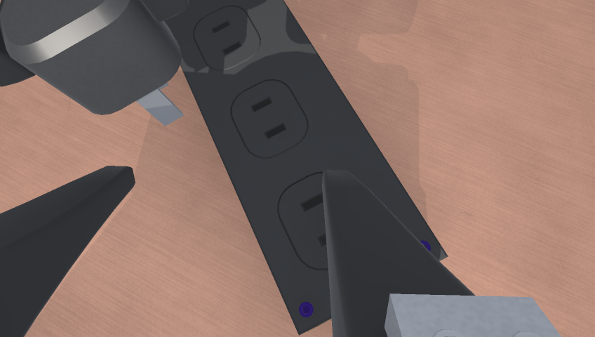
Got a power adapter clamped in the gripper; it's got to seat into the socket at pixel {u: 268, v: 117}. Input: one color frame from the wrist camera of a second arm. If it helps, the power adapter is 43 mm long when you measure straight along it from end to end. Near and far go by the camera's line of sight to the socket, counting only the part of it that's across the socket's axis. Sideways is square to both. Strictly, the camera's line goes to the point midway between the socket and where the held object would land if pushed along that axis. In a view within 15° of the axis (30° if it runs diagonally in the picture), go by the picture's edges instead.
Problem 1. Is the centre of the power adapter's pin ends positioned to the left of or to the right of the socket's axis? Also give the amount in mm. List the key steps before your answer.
Leading end at [166, 103], socket at [268, 117]
Gap along the axis ≈ 27.4 mm
Pushed straight in, it lands at [202, 140]
Its miss has a component of 66.3 px to the left
Scale that way ≈ 2.69 px/mm
Offset = 66.3 / 2.69 = 24.6 mm
Final answer: 24.6 mm left
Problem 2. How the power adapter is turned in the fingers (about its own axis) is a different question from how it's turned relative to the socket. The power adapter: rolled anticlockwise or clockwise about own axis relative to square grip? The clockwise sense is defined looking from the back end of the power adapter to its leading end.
anticlockwise
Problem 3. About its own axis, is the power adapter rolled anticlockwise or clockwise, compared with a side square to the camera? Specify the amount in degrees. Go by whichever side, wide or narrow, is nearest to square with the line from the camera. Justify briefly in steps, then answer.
Across its leading end, its midline runs from [157, 109] to [175, 98]
Square to the camera, that would run from [158, 111] to [174, 96]
So it's rolled about 16° clockwise
Final answer: 16° clockwise
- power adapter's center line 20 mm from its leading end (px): [126, 64]
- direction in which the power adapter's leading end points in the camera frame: [0.16, 0.33, 0.93]
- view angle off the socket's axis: 31°
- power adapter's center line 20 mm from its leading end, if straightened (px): [127, 64]
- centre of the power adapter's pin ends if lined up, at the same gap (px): [247, 75]
